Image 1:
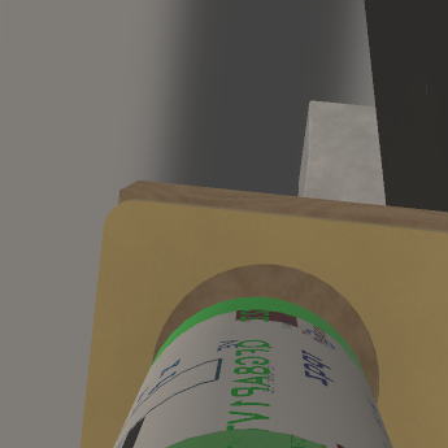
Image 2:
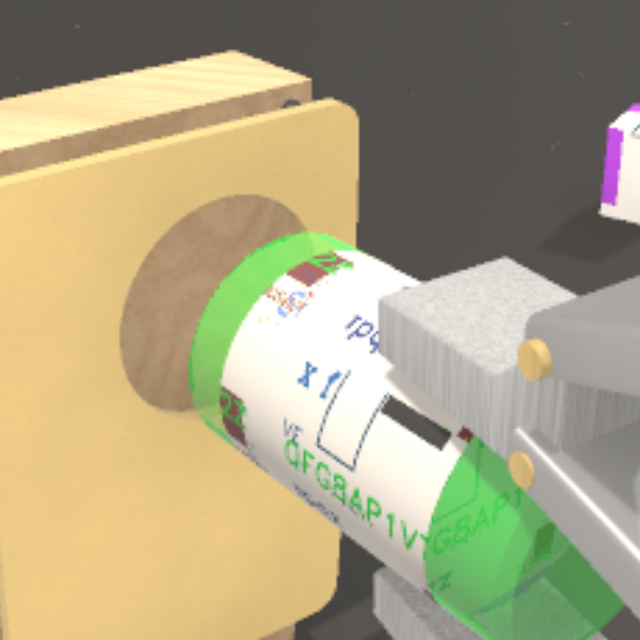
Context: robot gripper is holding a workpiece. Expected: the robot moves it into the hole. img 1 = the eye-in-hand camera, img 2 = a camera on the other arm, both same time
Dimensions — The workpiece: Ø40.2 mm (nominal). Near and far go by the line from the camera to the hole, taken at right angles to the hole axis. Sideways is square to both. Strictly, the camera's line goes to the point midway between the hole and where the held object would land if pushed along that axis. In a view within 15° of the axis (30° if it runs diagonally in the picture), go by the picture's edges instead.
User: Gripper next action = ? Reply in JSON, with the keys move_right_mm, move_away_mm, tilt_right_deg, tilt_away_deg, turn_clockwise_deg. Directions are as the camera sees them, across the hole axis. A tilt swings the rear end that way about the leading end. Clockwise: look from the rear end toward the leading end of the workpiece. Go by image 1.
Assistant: {"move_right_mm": 1.5, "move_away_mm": 0.2, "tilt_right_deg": 0, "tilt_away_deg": 0, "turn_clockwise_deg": 0}
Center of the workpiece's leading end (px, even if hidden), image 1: (256, 409)
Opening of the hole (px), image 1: (264, 379)
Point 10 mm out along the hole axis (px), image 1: (264, 397)
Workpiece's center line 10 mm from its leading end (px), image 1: (255, 431)
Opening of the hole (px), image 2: (223, 309)
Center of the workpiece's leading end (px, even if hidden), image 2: (276, 336)
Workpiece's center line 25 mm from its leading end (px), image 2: (368, 395)
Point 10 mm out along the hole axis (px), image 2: (255, 330)
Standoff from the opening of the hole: 16.4 mm
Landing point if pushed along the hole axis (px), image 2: (223, 302)
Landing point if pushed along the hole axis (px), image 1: (257, 378)
